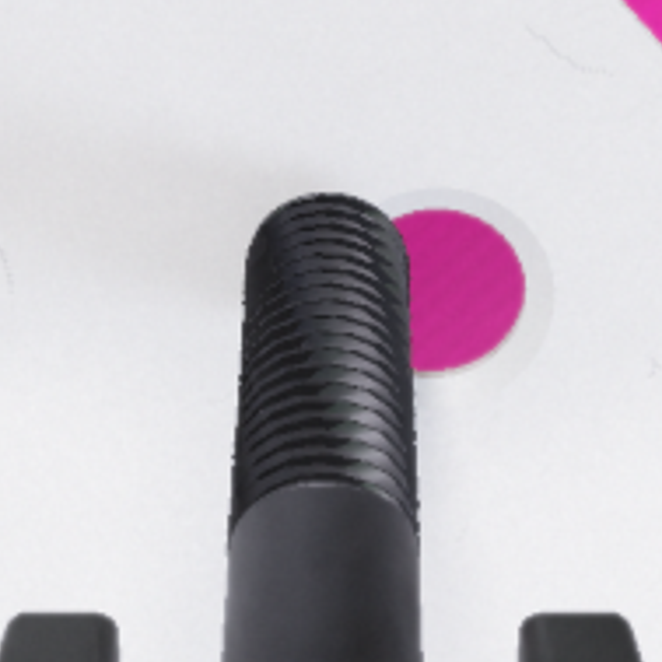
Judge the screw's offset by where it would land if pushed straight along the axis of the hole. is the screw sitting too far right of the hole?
no

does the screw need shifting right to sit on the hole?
yes

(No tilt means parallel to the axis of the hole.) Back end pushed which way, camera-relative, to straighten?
Toward the camera.

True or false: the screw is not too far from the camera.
True
